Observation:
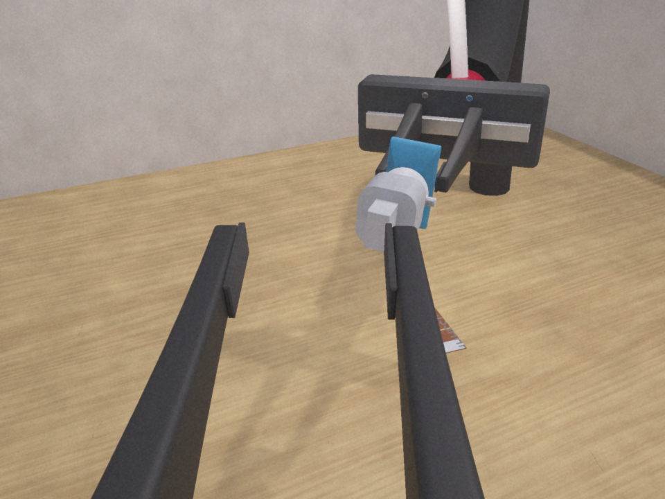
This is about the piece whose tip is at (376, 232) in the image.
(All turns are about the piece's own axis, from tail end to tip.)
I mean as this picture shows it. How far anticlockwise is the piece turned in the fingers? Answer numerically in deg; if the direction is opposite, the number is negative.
-6
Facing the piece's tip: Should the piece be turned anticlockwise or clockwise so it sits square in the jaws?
Anticlockwise
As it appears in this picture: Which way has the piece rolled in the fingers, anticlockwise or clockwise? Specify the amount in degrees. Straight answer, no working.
Clockwise, 6 deg
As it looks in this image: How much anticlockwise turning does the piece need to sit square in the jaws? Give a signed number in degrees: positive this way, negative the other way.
6
